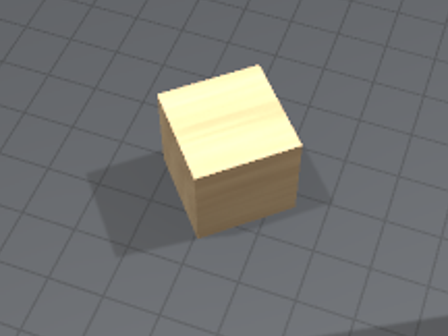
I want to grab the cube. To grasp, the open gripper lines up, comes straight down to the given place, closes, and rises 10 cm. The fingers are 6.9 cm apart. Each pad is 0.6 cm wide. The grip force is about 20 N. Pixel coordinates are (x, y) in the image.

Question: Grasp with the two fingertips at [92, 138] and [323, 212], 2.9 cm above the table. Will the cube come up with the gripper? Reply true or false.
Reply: false
